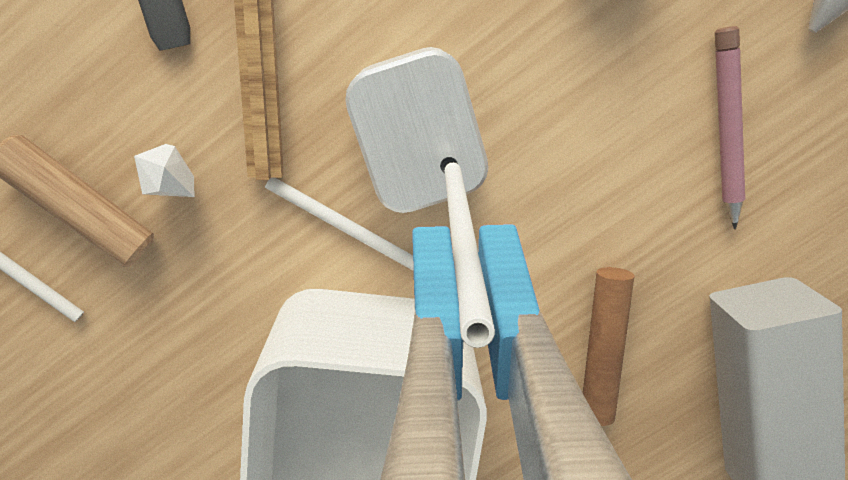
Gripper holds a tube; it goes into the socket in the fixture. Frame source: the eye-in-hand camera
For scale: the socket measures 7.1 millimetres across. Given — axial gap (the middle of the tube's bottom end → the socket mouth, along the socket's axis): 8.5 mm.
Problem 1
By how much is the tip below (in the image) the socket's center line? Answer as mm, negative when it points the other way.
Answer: 0.1

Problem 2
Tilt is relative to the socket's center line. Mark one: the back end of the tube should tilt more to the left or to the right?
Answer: right

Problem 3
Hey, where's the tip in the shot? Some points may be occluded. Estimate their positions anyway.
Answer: (452, 170)

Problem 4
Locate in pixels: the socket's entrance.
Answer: (449, 165)

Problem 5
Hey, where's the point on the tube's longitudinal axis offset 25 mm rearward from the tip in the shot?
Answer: (455, 186)

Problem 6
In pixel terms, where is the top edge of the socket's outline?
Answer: (449, 156)

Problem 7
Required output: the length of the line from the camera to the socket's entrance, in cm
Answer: 25.7 cm

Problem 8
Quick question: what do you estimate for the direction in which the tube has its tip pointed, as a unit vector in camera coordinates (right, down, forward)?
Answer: [0.01, -0.31, 0.95]

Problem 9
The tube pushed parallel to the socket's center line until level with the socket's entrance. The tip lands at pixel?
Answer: (451, 166)
